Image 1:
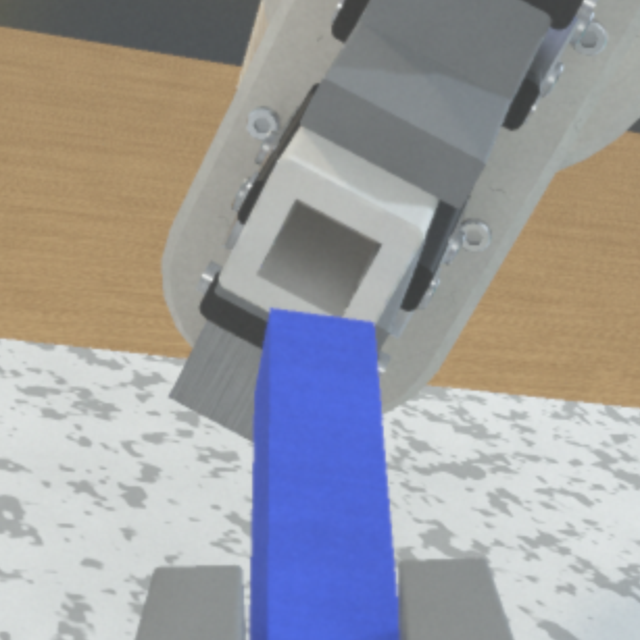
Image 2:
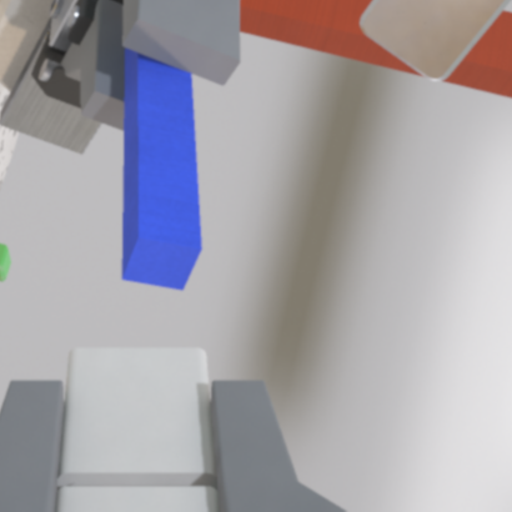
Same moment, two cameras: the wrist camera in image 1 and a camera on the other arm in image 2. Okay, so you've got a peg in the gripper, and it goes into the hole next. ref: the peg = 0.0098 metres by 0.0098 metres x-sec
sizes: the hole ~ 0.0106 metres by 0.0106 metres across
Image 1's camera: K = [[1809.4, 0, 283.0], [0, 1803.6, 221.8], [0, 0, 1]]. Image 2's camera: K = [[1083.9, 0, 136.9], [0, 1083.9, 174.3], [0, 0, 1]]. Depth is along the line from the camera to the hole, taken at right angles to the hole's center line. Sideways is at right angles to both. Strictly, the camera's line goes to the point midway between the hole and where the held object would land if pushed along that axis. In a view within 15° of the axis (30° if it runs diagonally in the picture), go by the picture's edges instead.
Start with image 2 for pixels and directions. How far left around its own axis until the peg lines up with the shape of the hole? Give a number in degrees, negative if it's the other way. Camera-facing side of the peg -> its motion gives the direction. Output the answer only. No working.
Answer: 15
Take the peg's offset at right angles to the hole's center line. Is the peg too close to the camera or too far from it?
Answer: Too close
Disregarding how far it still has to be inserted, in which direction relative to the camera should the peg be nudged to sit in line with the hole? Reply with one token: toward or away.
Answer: away
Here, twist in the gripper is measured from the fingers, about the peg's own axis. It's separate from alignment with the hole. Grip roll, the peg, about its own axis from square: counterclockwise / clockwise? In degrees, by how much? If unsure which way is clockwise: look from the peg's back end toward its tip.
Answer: 11° clockwise
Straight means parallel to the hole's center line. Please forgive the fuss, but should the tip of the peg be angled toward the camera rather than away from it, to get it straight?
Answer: Yes
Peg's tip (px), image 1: (313, 358)
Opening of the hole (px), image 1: (318, 259)
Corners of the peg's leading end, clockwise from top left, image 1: (270, 307), (374, 321), (355, 407), (254, 393)
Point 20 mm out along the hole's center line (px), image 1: (276, 340)
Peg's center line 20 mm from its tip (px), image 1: (317, 487)
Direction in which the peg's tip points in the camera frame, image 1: [0.00, -0.49, 0.87]
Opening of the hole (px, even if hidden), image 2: (137, 399)
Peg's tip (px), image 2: (161, 264)
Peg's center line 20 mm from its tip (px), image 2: (159, 173)
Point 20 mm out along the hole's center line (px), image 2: (137, 309)
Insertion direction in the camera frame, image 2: [0.00, 0.49, -0.87]
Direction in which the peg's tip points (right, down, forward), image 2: [0.00, 0.69, -0.72]
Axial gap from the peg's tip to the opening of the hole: 26.0 mm
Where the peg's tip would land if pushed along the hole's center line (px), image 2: (165, 376)
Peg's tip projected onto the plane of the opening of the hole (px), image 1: (364, 250)
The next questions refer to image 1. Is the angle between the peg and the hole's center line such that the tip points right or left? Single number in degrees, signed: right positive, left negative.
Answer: -14
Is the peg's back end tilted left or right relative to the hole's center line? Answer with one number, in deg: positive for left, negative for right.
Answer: -14
